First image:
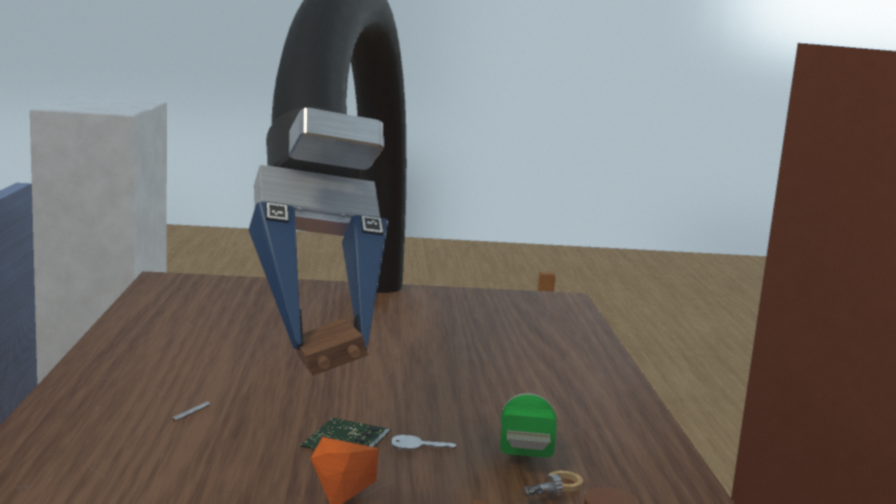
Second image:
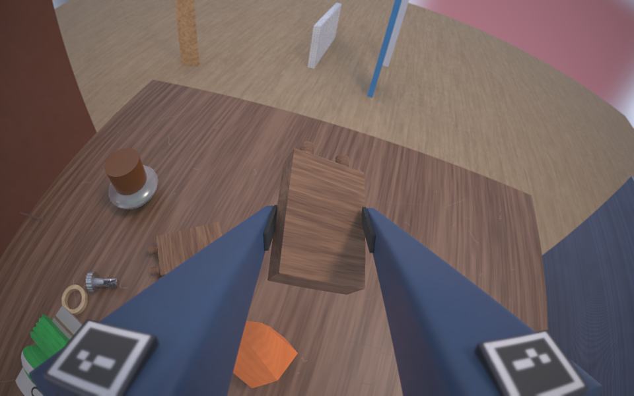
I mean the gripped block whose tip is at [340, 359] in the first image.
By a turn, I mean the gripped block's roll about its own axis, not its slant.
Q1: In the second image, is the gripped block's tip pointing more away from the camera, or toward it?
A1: Away
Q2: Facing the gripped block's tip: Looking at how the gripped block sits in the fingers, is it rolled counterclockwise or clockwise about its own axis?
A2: Counterclockwise
